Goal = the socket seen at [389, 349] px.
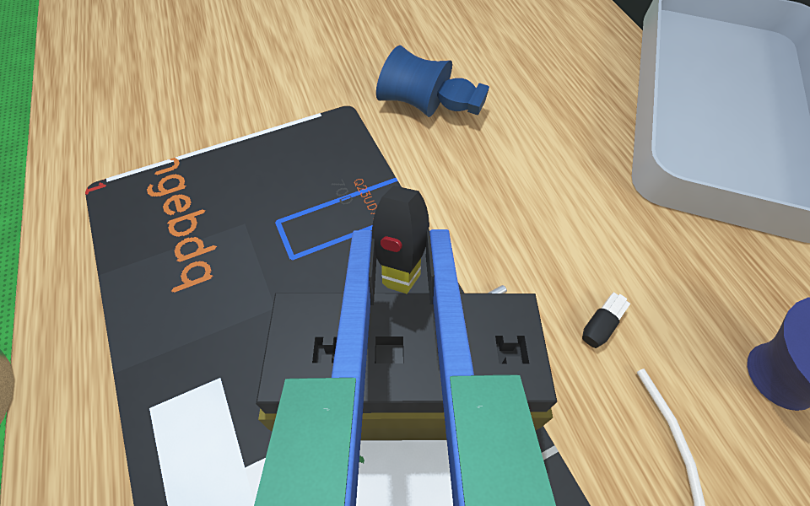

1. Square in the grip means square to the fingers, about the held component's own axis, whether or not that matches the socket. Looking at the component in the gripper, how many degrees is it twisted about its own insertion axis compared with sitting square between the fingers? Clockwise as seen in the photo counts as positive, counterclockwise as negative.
26°
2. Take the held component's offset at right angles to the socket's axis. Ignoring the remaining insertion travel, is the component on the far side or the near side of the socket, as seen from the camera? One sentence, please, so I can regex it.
It is on the far side.
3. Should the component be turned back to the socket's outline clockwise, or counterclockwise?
counterclockwise
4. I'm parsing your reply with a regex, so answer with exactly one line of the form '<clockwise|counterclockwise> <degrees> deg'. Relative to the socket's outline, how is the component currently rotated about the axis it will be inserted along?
clockwise 26 deg
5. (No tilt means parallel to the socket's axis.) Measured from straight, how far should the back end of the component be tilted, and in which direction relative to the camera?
20°, toward the camera
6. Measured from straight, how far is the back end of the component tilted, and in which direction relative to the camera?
20°, away from the camera
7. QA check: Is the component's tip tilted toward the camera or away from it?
The tip is tilted 20° toward the camera.
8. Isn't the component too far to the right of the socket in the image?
Yes
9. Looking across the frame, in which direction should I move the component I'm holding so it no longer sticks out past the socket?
To the left.
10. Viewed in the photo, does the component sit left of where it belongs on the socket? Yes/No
No
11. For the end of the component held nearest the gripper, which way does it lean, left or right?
left
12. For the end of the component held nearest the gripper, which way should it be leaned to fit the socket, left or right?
right
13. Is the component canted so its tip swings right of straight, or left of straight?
Right
